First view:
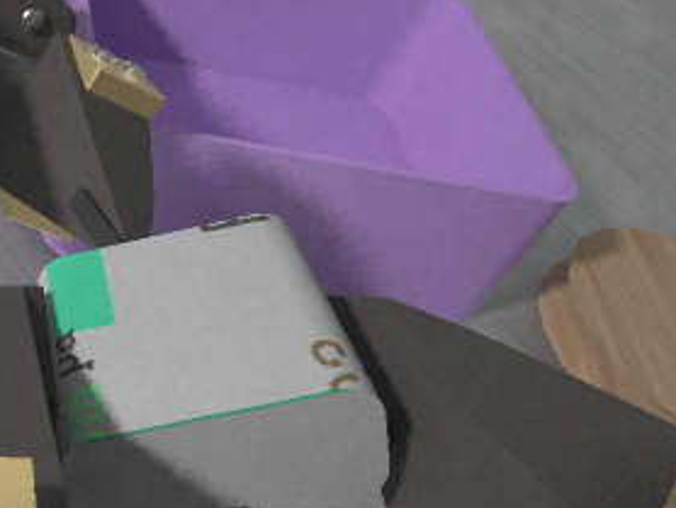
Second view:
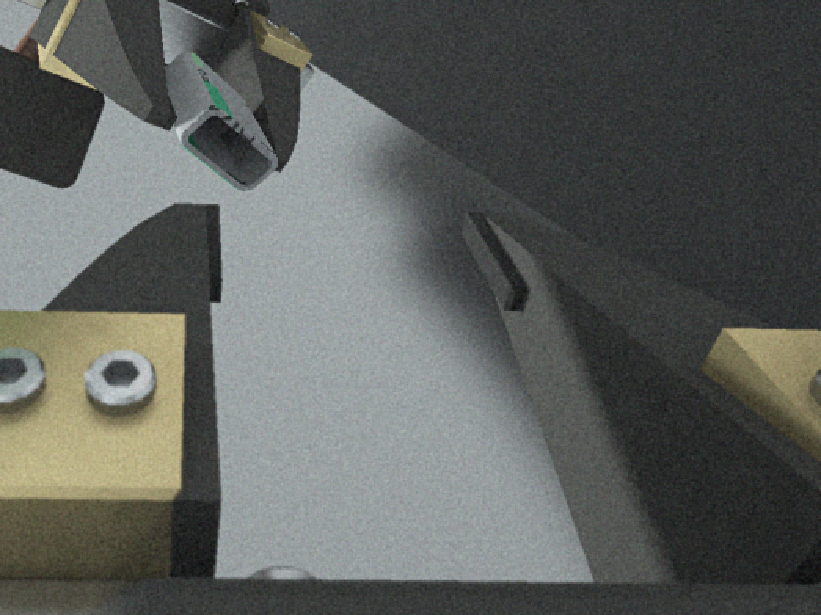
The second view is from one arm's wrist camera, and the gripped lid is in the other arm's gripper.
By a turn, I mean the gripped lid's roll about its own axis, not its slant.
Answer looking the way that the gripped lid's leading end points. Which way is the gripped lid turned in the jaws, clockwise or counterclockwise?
Counterclockwise
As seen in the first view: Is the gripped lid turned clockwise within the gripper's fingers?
No
